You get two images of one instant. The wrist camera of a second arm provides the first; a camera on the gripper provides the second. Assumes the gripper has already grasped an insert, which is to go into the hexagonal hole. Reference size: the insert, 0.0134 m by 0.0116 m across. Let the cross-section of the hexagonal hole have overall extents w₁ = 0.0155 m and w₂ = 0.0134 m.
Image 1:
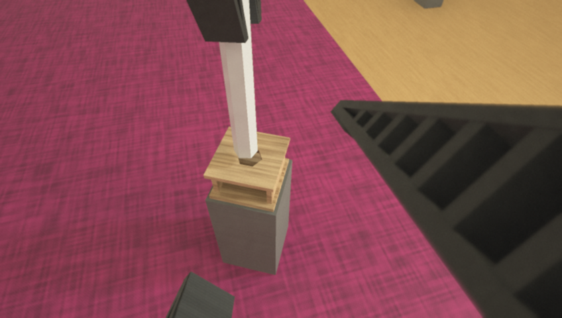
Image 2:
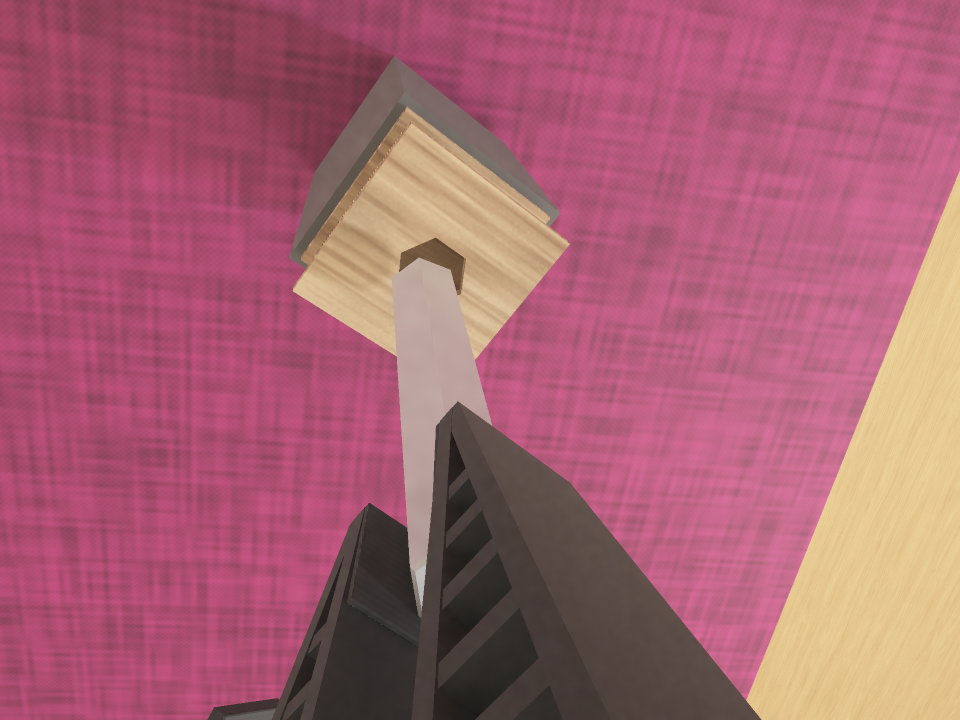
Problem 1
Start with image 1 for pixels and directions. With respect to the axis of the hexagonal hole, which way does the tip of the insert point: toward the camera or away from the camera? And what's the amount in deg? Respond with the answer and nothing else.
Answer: 0 degrees
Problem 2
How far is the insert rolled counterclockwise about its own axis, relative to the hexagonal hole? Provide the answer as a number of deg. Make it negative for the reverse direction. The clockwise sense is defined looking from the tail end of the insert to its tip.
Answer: 14
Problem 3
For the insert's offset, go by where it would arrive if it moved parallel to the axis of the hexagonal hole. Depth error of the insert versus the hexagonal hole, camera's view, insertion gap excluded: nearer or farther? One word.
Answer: nearer
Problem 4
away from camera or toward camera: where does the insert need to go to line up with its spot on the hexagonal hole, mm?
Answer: away from camera, 1.3 mm
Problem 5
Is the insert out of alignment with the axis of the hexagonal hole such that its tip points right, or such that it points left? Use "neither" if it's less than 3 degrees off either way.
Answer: neither
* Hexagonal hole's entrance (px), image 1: (249, 157)
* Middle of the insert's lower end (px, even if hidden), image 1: (245, 151)
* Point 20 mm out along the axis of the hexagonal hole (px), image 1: (247, 132)
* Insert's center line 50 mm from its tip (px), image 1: (238, 76)
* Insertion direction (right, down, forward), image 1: [-0.03, 0.67, 0.74]
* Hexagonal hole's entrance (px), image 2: (431, 273)
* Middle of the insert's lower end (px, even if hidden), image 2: (423, 288)
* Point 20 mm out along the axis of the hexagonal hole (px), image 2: (438, 309)
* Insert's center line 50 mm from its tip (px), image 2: (443, 412)
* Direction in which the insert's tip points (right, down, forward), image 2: [-0.12, -0.43, 0.89]
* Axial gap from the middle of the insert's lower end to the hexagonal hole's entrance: 6.8 mm
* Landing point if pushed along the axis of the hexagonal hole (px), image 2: (421, 277)
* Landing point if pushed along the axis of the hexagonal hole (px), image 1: (246, 158)
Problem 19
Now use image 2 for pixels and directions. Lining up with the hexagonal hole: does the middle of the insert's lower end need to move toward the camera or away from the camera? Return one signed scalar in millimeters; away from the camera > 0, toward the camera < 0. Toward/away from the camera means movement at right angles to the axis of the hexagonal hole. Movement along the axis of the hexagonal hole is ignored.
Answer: -0.4
